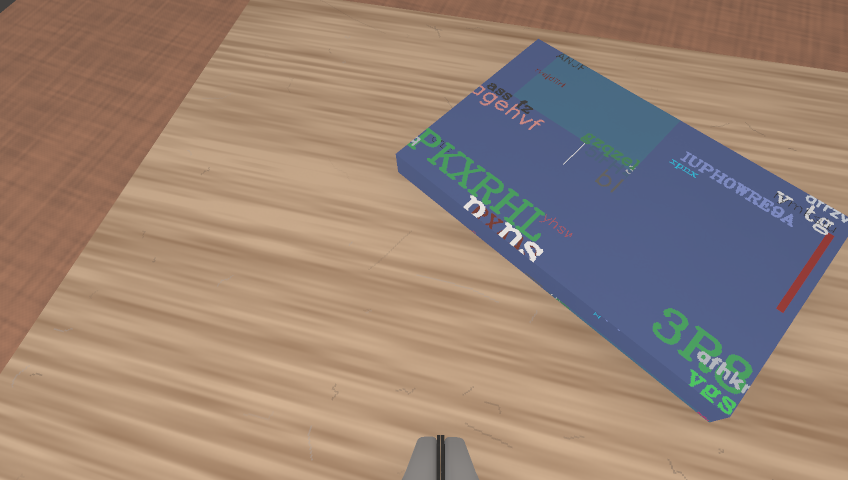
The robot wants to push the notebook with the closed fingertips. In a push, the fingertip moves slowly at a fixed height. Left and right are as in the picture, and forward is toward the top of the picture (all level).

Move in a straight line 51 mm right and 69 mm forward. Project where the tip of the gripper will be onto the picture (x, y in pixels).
[582, 229]

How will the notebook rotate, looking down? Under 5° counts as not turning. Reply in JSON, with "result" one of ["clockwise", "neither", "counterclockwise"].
{"result": "neither"}
